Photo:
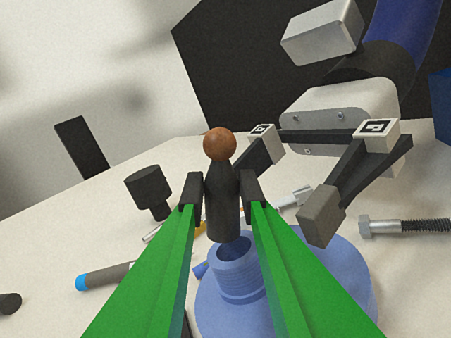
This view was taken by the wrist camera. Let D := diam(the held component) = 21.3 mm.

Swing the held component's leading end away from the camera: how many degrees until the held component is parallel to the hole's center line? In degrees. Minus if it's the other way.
-4

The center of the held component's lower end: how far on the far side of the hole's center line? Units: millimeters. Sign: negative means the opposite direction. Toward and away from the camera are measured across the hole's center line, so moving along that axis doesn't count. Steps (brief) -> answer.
Leading end at x=223, y=233, hole at x=233, y=248
Gap along the axis ≈ 11.4 mm
Pushed straight in, it lands at x=229, y=248
Its miss has a component of 1.4 px farther from the camera
Scale that way ≈ 0.91 px/mm
Offset = 1.4 / 0.91 = 1.5 mm
Final answer: 1.5

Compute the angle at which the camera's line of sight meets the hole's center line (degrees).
56

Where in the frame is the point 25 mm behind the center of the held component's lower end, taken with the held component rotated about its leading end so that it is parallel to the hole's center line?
x=208, y=199
